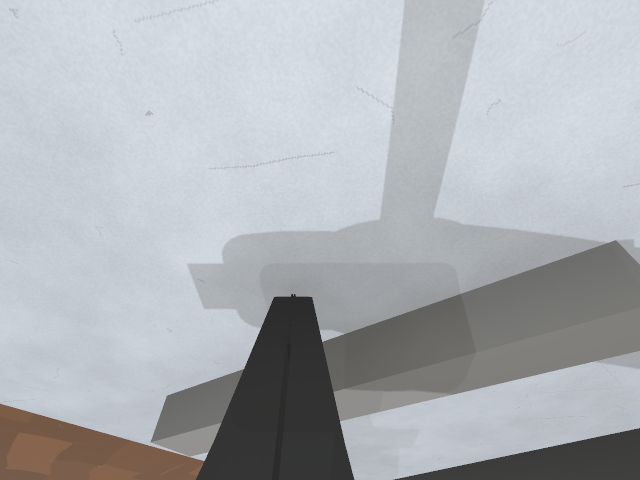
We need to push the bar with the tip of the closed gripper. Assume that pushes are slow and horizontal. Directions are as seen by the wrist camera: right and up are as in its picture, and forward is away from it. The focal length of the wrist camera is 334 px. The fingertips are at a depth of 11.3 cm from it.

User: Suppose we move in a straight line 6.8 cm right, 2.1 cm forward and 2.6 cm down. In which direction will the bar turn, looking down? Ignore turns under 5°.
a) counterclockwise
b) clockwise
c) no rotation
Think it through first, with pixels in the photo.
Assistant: The push goes from (294, 305) to (467, 358).
In the photo, it goes mostly right.
The center of mass is at (346, 377). Projected to the push's height, it's at (346, 368).
The push's line passes above the center of mass.
Pushing right, above the center of mass, turns it clockwise.
Answer: b

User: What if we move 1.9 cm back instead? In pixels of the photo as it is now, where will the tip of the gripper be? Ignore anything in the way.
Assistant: (289, 319)
